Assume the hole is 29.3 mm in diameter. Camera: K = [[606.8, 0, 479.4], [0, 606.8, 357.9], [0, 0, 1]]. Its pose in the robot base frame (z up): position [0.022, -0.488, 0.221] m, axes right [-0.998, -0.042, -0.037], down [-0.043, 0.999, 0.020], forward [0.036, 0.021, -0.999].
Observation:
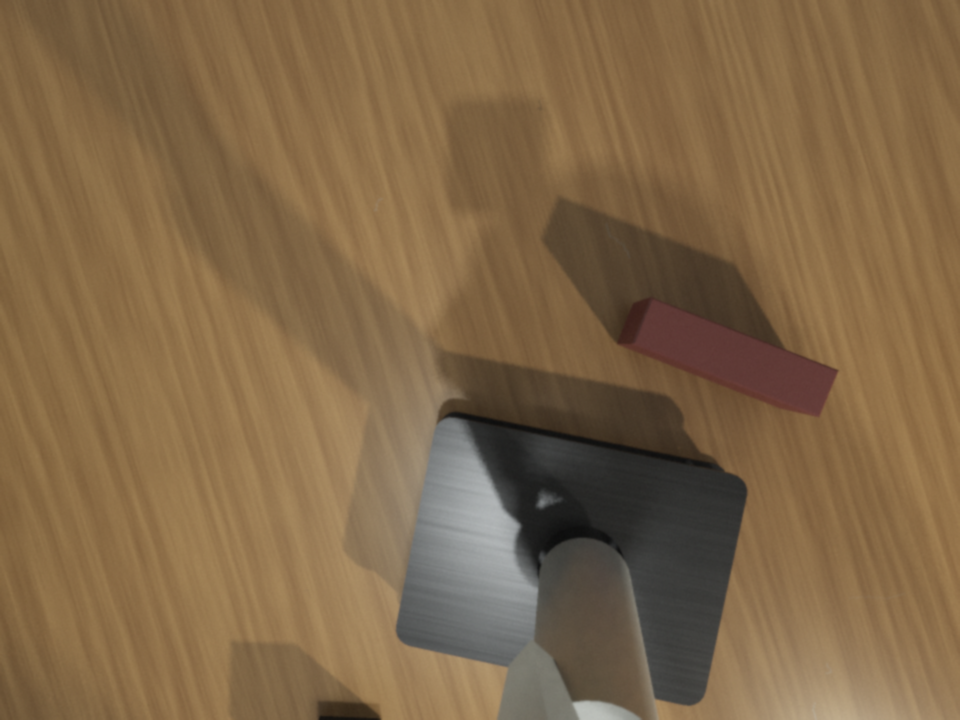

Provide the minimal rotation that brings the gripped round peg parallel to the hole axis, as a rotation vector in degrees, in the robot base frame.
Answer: [9, -5, 0]
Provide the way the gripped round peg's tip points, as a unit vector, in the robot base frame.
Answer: [-0.09, -0.16, -0.98]
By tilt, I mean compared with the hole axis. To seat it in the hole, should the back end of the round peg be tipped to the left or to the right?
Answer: right
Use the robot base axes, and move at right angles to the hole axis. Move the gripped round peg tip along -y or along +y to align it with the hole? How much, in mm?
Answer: 0.1 mm -y
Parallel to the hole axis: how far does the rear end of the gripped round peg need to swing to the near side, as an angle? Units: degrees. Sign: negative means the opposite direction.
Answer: 7
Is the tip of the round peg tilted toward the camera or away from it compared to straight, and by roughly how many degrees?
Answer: Toward the camera, 7°
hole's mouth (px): x=581, y=569
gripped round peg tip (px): x=584, y=580
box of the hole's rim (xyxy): [537, 526, 625, 613]
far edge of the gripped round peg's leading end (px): x=598, y=619
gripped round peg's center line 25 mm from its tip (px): x=587, y=627
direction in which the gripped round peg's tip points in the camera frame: [0.14, -0.17, 0.98]
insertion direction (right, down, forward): [0.04, -0.02, 1.00]
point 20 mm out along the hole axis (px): x=590, y=594
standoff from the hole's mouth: 8.8 mm
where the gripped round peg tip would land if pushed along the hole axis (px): x=580, y=569
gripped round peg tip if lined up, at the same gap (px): x=584, y=579
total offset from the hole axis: 0.2 mm
